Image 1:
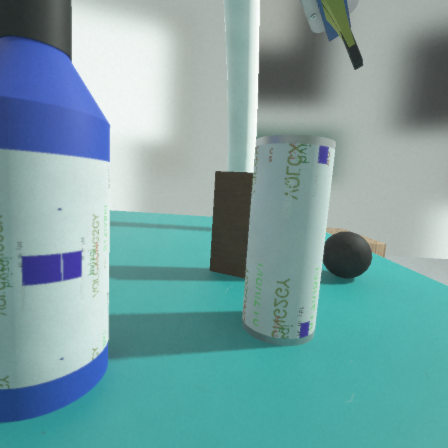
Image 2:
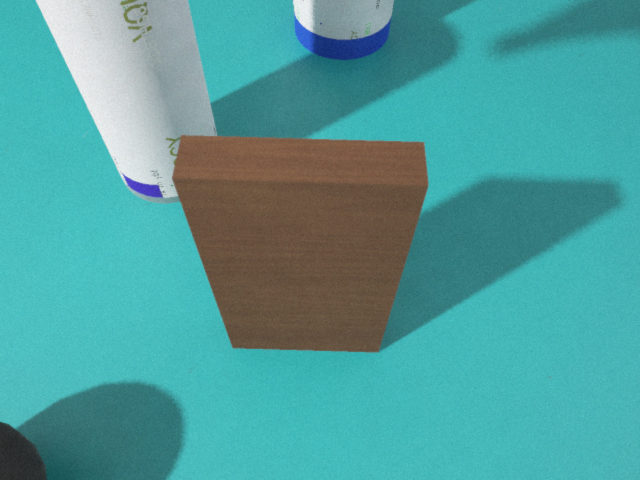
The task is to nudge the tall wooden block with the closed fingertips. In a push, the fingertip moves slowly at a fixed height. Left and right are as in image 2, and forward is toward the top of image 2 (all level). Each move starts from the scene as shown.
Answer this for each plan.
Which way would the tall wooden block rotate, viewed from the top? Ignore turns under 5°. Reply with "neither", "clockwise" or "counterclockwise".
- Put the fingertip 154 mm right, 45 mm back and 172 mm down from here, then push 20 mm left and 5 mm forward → neither
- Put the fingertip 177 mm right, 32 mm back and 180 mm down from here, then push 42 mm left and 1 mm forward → neither
